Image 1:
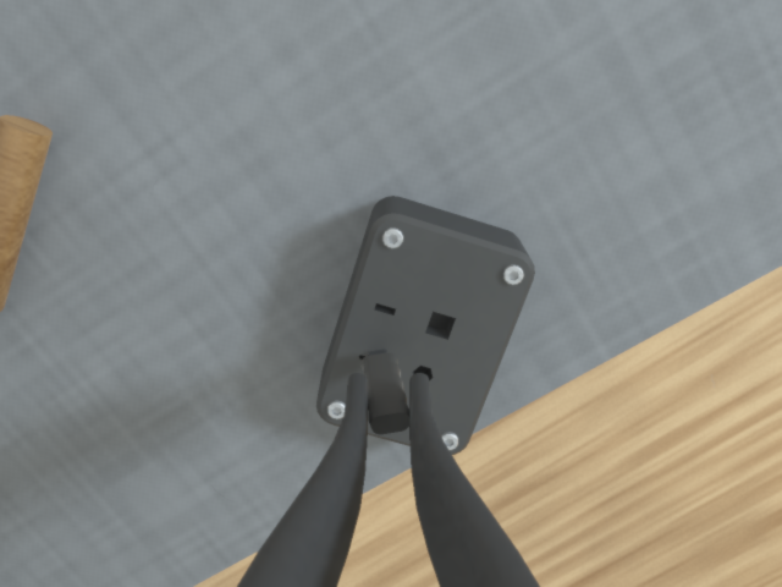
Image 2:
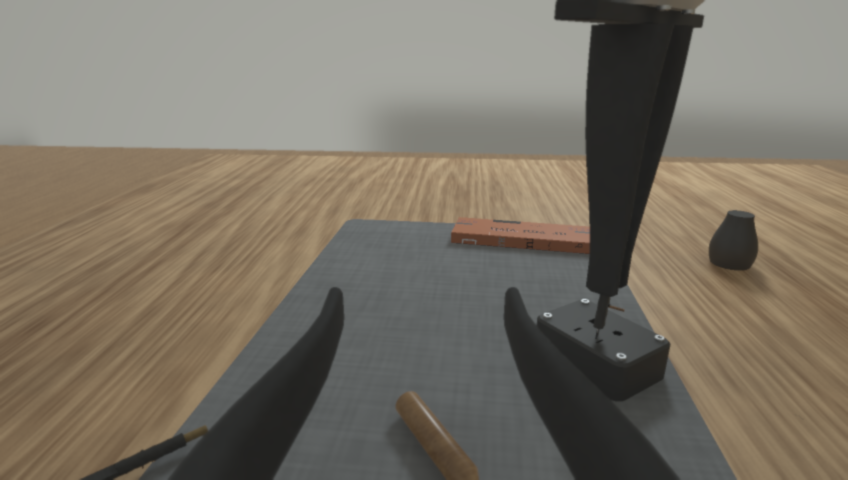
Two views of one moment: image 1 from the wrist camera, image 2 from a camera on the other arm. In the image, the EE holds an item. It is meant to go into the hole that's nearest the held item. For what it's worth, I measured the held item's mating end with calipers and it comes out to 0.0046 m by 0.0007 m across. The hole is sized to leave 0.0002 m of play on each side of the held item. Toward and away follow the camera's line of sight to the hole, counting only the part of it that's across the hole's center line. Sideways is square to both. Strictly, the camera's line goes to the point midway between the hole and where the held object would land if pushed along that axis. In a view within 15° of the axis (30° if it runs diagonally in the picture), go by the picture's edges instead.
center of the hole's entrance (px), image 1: (368, 359)
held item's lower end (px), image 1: (377, 351)
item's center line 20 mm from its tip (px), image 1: (384, 390)
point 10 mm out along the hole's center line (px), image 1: (367, 377)
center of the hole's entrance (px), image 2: (599, 341)
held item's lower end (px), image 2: (596, 337)
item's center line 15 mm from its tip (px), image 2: (602, 309)
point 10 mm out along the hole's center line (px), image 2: (601, 323)
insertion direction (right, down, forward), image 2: [0.00, 0.93, 0.36]
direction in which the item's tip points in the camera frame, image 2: [-0.08, 0.95, 0.30]
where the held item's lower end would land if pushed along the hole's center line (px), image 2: (596, 338)
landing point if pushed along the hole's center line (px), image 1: (377, 350)
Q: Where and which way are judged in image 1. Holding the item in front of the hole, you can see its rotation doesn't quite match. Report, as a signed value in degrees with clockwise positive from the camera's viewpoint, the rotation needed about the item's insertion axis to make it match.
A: +25.2 degrees
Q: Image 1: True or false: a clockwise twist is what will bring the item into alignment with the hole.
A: True
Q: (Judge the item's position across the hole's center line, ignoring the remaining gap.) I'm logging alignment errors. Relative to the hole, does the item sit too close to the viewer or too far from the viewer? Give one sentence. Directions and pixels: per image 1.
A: It sits too close to the viewer.
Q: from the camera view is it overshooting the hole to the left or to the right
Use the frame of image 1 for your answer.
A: to the right
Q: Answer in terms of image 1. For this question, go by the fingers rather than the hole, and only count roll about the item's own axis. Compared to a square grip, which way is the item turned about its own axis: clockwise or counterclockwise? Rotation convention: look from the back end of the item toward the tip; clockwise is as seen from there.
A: counterclockwise
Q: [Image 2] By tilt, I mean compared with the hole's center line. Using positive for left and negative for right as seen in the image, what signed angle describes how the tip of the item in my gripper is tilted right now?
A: 3.1°
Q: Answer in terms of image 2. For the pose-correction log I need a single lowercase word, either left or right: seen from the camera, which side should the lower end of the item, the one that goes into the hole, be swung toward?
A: right
